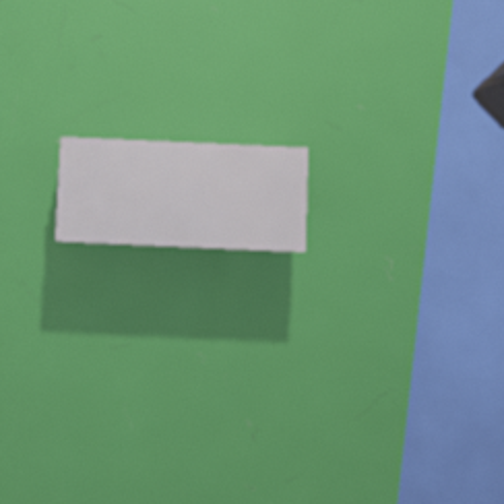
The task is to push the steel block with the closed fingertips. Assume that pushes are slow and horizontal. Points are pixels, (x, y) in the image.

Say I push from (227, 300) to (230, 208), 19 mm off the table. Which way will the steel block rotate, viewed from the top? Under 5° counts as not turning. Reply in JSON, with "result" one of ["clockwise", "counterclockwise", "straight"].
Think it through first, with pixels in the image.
In the image, it goes mostly up.
The center of mass is at (180, 195).
The push's line passes right of the center of mass.
Pushing up, right of the center of mass, turns it counterclockwise.
Answer: {"result": "counterclockwise"}
